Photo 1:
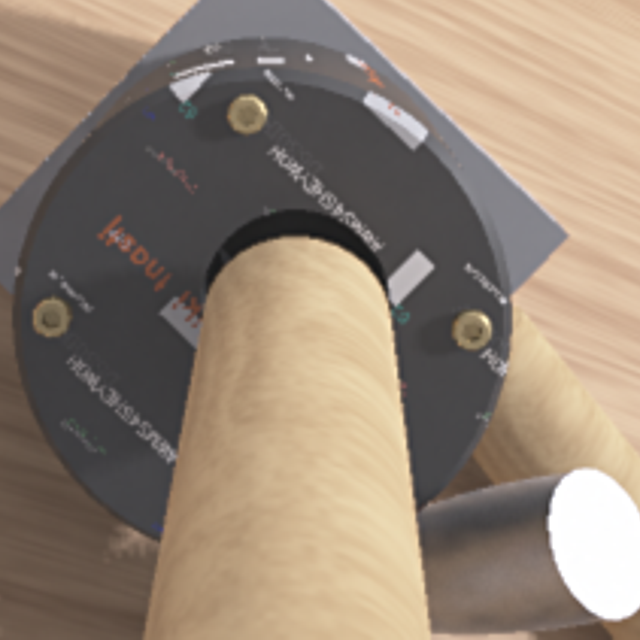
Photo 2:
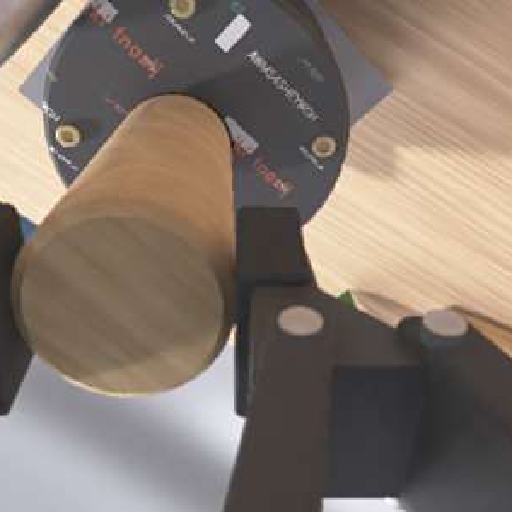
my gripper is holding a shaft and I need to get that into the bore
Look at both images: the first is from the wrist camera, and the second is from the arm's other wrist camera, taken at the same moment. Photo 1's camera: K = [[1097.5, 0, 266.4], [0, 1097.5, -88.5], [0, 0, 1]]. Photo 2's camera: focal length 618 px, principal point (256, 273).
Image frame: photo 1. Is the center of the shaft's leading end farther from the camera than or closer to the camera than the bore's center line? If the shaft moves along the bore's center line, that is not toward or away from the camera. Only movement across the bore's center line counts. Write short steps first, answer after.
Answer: Photo 1: tip at (296, 318), bore at (295, 304)
Photo 2: tip at (175, 150), bore at (177, 149)
Let g be the gap along the axis, d the offset away from photo 1's camera, and s the offset to the right in photo 1
s ≈ 0.1 mm
In photo 1 it looks 2.3 mm out along the axis: 0.34 g + 0.94 d = 2.3
In photo 2 it looks 0.6 mm out along the axis: 0.4 g - 0.88 d + 0.28 s = 0.6
Solving: g = 3.8 mm, d = 1.1 mm
Answer: Farther
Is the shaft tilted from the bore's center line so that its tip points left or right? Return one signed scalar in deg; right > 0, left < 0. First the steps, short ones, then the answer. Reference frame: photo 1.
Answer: Tip at (296, 318)
50 mm back along its center line: (290, 533)
If it were straight, that would be at (302, 469)
The difference has a component of 14.5 px left
At about 7.98 px/mm, that's 14.5 / 7.98 = 1.8 mm
Its rear end leans asin(1.8 / 50) = 2° that way, so its tip points right
Answer: 2
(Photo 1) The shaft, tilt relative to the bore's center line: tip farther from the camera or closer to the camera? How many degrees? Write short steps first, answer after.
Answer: Tip at (296, 318)
50 mm back along its center line: (290, 533)
If it were straight, that would be at (302, 469)
The difference has a component of 67.1 px farther from the camera
At about 7.95 px/mm, that's 67.1 / 7.95 = 8.4 mm
Its rear end leans asin(8.4 / 50) = 10° that way, so its tip points closer to the camera
Answer: 10° closer
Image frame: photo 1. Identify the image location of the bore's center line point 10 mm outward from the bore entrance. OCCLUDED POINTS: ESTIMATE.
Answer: (296, 326)
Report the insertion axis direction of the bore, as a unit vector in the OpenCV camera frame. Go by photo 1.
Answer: [0.01, -0.01, 1.00]
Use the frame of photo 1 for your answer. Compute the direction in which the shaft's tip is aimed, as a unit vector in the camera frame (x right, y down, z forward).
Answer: [0.04, -0.18, 0.98]
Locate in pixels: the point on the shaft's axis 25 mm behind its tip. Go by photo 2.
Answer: (167, 173)
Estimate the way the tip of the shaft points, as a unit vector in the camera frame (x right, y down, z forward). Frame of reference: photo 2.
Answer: [-0.05, -0.41, 0.91]
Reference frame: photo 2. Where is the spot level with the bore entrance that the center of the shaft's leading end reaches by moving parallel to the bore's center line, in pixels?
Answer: (176, 145)
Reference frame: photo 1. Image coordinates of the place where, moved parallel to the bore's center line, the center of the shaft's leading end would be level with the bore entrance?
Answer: (296, 310)
